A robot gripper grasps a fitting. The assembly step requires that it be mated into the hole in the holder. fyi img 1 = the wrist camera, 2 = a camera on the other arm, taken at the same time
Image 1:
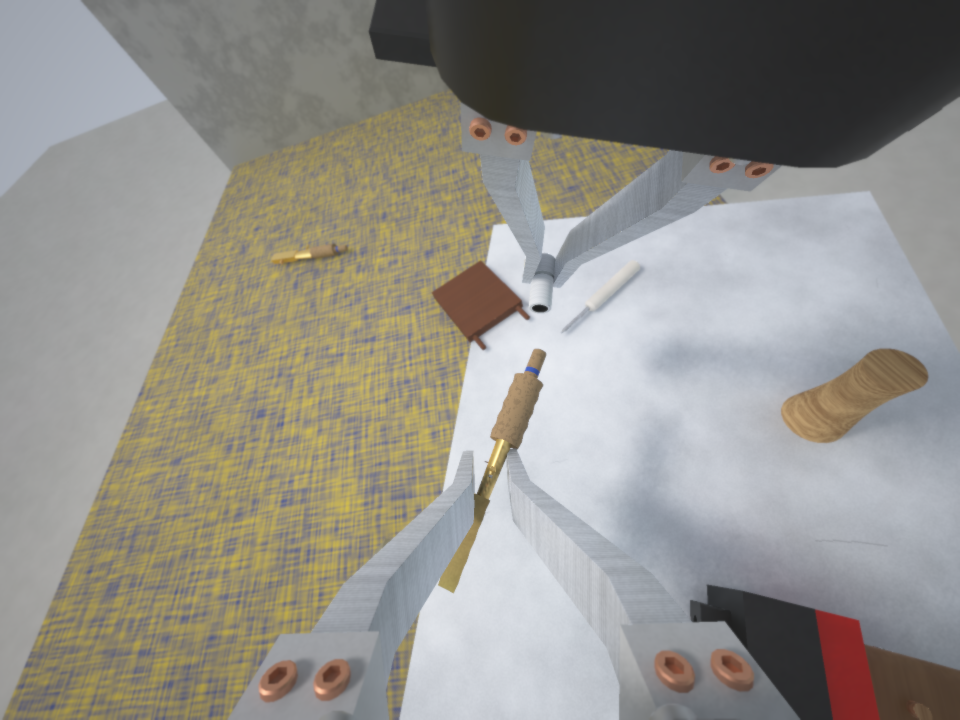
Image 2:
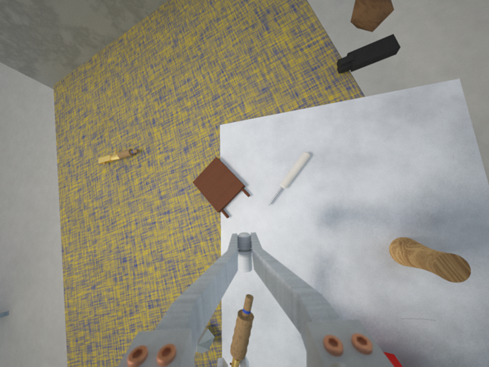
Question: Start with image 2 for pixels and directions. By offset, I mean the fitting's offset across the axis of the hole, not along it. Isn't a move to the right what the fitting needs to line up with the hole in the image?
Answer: No
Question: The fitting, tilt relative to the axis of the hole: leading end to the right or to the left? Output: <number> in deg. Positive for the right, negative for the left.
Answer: 15.3
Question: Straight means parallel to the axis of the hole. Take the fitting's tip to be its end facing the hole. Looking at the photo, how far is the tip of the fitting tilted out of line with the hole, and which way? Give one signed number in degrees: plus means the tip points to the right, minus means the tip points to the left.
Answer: 15.3°
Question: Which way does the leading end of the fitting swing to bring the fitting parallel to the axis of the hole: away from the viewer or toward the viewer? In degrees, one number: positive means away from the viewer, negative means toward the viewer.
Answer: -0.8
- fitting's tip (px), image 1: (540, 351)
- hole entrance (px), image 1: (539, 308)
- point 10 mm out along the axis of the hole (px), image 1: (538, 328)
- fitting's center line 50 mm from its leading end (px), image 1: (497, 459)
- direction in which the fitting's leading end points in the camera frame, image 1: [0.40, -0.86, 0.32]
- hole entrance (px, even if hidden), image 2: (245, 269)
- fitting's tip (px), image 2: (249, 296)
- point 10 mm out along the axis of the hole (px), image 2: (246, 282)
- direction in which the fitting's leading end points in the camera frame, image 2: [0.21, -0.98, 0.04]
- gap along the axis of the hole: 20.9 mm
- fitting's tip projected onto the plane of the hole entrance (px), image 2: (248, 269)
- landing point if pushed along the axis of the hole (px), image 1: (543, 309)
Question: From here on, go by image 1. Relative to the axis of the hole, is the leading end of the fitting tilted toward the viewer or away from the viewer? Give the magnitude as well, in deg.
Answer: away, 3.4°
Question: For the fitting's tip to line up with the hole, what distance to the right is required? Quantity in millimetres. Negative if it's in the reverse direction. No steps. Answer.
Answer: -1.8
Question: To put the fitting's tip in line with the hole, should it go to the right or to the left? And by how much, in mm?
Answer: left, 1.8 mm
